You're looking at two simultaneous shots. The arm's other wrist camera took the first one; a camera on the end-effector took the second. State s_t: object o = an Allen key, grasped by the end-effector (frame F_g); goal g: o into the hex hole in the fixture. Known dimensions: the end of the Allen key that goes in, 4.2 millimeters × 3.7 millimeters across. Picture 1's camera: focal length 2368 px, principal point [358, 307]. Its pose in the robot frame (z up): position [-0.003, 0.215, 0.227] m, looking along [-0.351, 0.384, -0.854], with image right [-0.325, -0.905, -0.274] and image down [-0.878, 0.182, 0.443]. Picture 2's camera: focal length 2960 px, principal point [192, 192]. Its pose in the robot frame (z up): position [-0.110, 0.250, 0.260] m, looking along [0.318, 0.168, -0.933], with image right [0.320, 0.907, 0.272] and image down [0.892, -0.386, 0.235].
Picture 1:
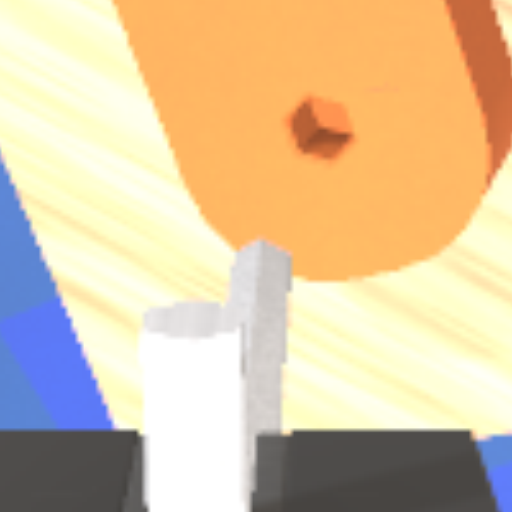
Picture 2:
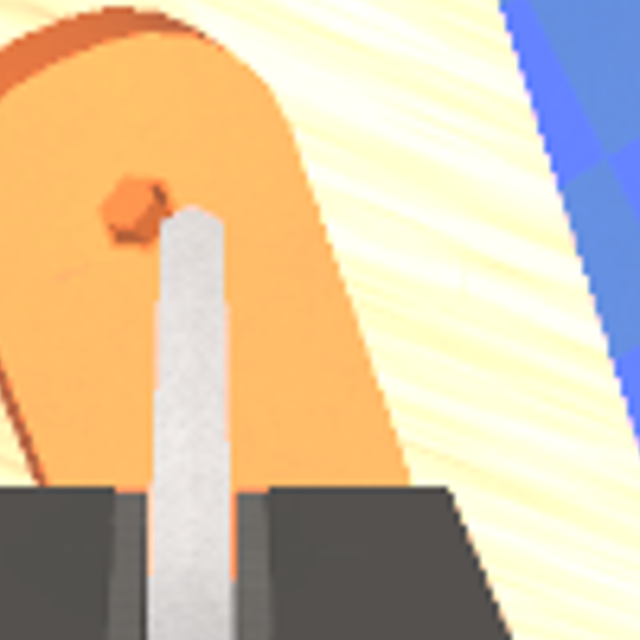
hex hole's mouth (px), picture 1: [319, 131]
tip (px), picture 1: [262, 267]
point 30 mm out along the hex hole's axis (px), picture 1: [171, 325]
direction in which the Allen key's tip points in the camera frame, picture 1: [0.00, -0.37, 0.93]
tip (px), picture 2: [192, 237]
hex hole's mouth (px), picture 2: [139, 213]
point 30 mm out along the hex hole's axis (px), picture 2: [278, 345]
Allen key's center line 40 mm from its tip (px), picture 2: [190, 538]
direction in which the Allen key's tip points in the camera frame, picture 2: [0.00, -0.33, 0.94]
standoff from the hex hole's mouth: 16.2 mm
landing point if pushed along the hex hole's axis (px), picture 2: [123, 174]
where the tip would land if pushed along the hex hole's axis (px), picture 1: [333, 168]

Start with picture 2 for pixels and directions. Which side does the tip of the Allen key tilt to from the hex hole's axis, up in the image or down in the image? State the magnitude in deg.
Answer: up, 5.3°

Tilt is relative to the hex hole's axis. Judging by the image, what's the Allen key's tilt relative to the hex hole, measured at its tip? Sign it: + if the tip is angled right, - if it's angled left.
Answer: 15.8°

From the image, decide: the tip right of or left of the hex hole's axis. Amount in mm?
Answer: left, 1.0 mm

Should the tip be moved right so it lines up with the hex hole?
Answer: yes

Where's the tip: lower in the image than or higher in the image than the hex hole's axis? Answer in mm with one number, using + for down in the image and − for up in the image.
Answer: -2.7

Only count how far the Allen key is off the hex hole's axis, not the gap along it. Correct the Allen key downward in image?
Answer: Yes

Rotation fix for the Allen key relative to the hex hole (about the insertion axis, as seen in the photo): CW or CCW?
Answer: CCW

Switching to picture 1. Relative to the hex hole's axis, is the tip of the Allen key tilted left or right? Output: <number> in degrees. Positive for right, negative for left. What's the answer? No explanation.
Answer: -15.8

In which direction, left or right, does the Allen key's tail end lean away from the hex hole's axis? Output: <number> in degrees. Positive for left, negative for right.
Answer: -15.8
